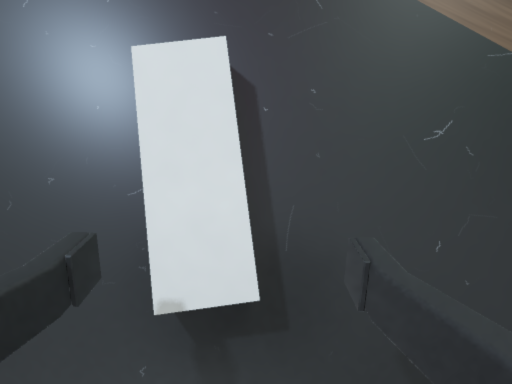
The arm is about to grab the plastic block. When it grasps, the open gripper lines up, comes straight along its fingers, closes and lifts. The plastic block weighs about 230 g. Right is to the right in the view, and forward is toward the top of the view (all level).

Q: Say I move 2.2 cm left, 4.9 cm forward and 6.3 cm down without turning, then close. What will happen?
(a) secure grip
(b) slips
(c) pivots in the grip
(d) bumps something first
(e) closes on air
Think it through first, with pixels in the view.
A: Open fingertips: [111, 169] and [276, 173]
Their height above the table: 1.2 cm
Way in: clear.
The fingers overlap it by 2.7 cm from their tips.
Width at the pads: 5.7 cm
Once gripped, the pads press on it about 5° from head-on.
Weight: about 230 g
Center of mass: [196, 172]
The pads can hold that.
Answer: a

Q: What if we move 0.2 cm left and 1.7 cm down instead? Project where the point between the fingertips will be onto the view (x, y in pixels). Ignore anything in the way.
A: [221, 256]

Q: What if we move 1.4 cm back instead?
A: [223, 293]

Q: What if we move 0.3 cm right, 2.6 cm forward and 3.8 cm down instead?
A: [236, 204]

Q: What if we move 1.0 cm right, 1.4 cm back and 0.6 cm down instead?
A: [248, 291]

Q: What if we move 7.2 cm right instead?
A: [401, 257]

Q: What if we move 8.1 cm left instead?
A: [20, 257]
